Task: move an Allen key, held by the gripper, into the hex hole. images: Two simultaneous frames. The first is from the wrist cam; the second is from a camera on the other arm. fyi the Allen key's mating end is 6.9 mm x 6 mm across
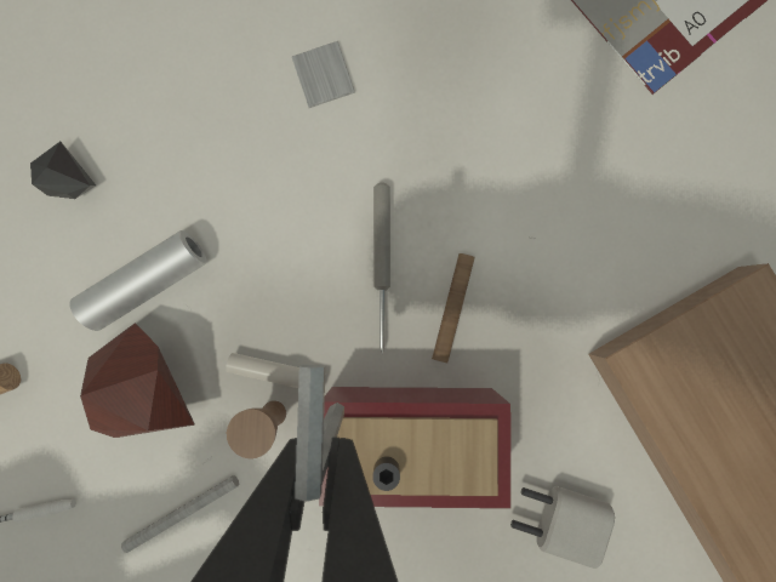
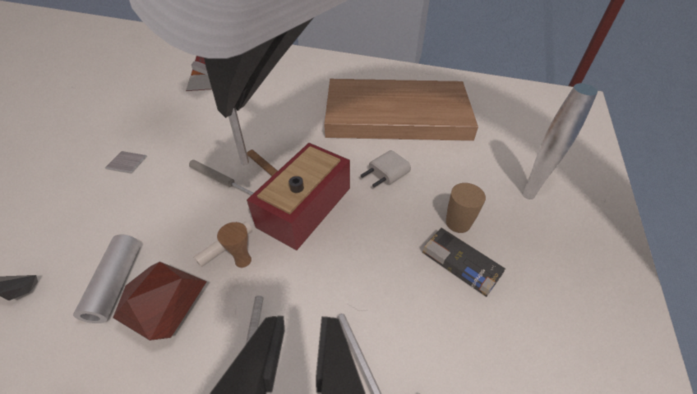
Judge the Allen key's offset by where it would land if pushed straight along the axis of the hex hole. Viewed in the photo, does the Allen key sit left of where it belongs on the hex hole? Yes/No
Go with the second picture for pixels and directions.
Yes

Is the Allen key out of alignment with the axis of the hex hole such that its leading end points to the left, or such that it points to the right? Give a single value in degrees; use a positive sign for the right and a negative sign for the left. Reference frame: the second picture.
-1.2

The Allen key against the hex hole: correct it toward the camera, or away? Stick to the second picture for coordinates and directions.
toward the camera

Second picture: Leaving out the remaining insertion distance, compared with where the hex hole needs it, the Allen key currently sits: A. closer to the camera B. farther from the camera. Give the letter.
B

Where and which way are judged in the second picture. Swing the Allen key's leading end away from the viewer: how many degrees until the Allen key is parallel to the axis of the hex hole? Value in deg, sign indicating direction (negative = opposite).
2.3

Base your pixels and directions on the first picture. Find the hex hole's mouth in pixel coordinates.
(386, 477)

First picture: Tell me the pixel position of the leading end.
(337, 410)

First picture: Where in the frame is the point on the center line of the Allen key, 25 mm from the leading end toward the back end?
(331, 425)

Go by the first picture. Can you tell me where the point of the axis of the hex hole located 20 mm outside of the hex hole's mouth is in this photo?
(385, 495)

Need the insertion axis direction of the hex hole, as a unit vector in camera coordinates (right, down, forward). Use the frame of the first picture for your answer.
[0.01, 0.03, 1.00]

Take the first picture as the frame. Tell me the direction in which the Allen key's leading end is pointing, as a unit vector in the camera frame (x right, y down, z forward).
[-0.03, 0.05, 1.00]

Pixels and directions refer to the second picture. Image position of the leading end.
(245, 163)

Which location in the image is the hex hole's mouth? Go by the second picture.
(295, 180)

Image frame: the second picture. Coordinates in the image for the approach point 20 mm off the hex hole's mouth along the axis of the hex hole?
(293, 164)

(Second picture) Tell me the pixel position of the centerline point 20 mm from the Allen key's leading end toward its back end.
(240, 144)

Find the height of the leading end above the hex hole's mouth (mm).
20

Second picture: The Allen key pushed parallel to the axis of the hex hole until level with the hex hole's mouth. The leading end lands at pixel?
(250, 180)

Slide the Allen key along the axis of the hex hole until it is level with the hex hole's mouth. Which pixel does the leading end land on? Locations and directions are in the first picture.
(342, 400)
